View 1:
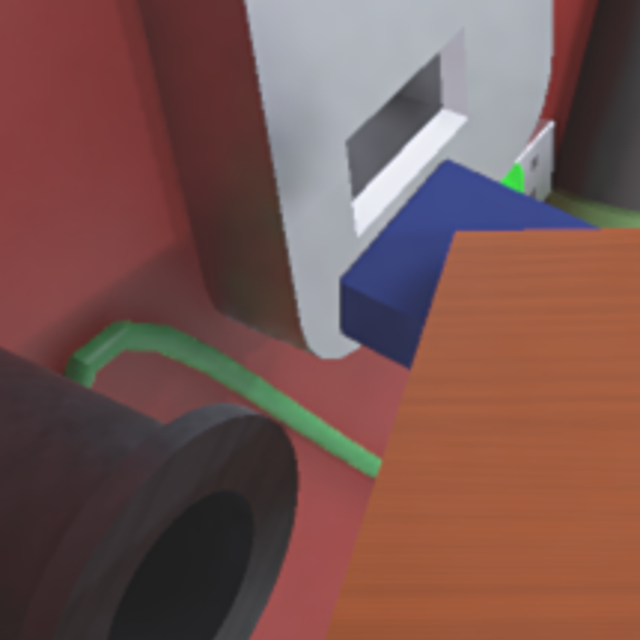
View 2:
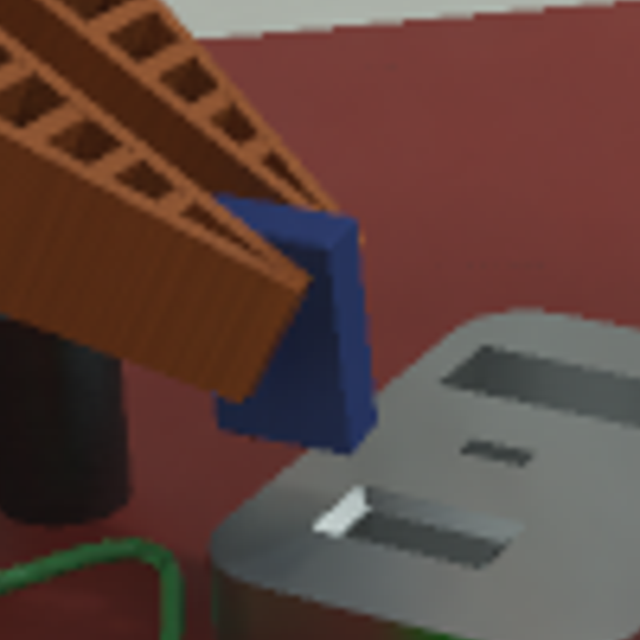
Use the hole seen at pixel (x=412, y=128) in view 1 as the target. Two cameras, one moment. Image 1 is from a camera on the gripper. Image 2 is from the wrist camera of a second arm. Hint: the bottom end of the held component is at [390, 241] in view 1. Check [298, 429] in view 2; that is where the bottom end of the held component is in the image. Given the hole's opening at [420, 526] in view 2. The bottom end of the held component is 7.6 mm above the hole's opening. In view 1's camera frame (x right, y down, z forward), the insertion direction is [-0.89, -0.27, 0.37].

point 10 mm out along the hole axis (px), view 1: [504, 158]
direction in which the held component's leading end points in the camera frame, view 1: [-0.88, -0.39, 0.28]
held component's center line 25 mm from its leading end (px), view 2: [271, 226]
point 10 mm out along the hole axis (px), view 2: [419, 443]
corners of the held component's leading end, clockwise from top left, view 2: [248, 403], [372, 427], [349, 456], [224, 431]
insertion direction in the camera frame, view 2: [-0.03, 0.84, 0.54]
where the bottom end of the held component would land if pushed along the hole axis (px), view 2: [300, 491]
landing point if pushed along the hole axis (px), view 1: [316, 213]
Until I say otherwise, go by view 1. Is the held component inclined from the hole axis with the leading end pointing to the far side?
no
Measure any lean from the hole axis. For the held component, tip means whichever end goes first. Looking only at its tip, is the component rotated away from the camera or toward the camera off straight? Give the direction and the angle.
Toward the camera, 6°
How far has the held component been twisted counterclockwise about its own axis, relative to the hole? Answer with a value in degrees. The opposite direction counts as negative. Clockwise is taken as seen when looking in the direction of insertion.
+3
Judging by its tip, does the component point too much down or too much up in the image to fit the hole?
up
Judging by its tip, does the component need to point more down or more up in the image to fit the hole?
down
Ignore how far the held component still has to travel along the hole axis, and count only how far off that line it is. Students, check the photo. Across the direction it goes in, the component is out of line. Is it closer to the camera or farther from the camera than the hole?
Closer
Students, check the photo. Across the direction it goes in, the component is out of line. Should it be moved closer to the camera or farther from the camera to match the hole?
Farther
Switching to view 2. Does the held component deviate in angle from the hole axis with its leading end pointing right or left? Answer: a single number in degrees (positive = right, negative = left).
+4
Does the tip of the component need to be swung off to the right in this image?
No.
